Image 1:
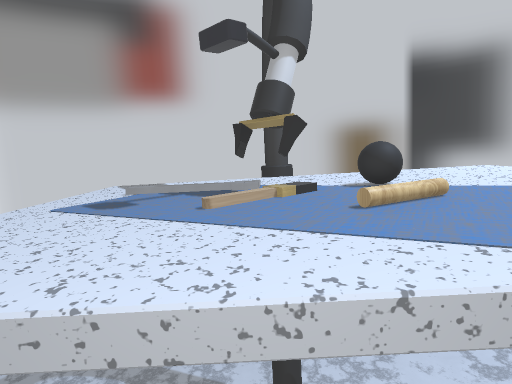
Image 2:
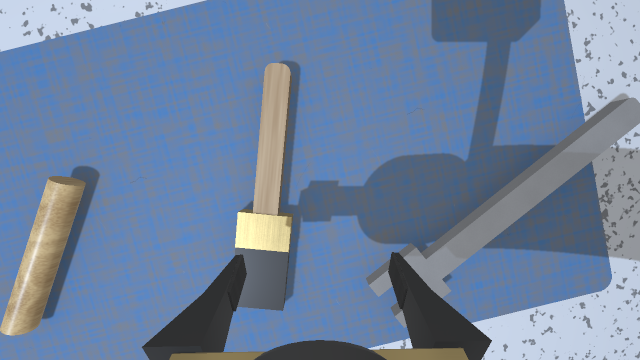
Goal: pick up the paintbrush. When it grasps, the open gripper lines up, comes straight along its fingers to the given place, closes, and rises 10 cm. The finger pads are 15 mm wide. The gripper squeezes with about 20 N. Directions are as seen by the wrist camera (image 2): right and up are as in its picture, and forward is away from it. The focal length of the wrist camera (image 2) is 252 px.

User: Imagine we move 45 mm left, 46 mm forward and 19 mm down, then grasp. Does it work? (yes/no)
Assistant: yes

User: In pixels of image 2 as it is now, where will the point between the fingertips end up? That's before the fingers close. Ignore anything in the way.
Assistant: [258, 268]

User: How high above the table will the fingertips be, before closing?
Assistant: 10 mm

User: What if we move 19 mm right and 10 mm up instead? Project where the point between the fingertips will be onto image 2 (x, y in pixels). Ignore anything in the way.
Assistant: [351, 244]

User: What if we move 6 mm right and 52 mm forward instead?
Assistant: [326, 240]

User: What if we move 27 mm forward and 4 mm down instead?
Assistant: [318, 255]

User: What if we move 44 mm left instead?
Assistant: [238, 262]

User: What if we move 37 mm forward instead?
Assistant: [318, 245]

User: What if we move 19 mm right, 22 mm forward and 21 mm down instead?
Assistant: [347, 283]
